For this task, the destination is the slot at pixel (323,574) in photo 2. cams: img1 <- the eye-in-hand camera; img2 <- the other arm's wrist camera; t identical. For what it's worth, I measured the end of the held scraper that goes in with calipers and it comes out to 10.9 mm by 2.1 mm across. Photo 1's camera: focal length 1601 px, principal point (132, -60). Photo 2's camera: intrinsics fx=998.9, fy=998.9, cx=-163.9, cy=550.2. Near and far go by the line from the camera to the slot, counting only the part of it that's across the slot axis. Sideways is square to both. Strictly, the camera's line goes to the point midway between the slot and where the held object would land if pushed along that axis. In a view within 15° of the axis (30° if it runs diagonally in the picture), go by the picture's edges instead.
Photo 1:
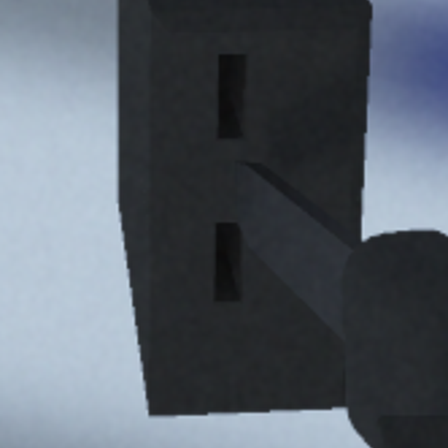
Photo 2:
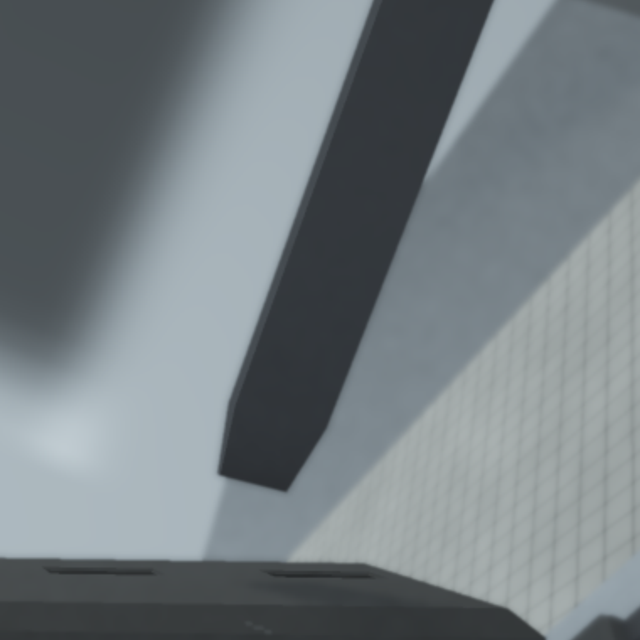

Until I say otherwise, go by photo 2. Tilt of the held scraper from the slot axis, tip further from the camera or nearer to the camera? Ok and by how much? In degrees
1° further
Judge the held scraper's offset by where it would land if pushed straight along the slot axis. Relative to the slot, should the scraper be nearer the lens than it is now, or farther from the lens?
Farther
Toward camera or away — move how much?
3.9 mm away from the camera.
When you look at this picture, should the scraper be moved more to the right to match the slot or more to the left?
right
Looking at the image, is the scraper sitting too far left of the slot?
Yes
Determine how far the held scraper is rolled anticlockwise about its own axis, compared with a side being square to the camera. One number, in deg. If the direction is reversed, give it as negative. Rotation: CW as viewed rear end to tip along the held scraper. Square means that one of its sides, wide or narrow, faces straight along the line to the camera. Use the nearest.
27
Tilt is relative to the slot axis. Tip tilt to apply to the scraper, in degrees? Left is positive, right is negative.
-15°
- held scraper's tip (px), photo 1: (239, 191)
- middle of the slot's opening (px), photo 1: (231, 97)
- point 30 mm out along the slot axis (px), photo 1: (265, 196)
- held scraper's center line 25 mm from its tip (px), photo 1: (295, 240)
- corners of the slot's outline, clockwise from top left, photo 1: (219, 55), (246, 54), (244, 138), (218, 139)
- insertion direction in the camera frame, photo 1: [-0.07, -0.30, 0.95]
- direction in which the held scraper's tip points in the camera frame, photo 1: [-0.20, -0.08, 0.98]
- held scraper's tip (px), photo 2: (251, 483)
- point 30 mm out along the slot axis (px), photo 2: (349, 307)
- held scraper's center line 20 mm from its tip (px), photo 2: (317, 308)
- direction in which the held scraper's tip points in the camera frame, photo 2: [-0.24, 0.93, 0.28]
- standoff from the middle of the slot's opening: 10.3 mm
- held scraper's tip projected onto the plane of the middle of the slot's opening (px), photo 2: (243, 572)
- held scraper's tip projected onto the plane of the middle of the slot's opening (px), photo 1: (229, 158)
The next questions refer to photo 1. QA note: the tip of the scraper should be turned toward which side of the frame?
Right
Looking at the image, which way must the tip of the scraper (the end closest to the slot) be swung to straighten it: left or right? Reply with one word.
right
